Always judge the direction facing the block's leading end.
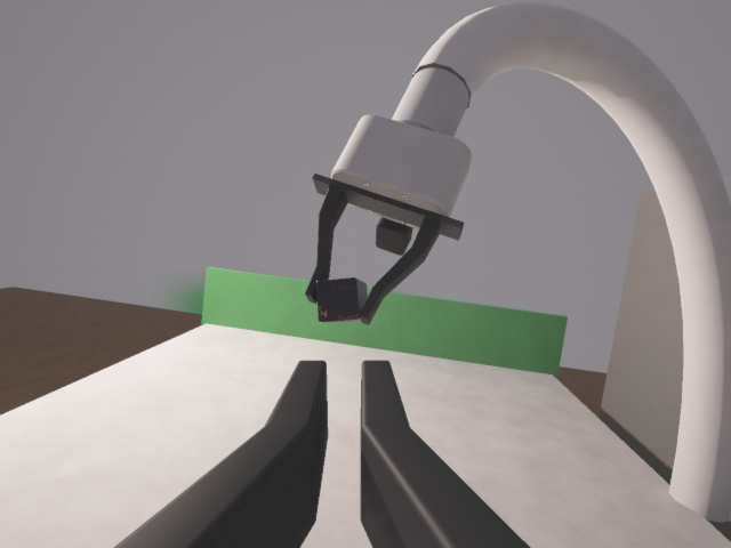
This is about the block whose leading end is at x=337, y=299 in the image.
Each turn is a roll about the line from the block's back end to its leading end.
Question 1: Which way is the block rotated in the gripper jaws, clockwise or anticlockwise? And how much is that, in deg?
anticlockwise, 26°

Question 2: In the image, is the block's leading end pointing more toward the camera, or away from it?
toward
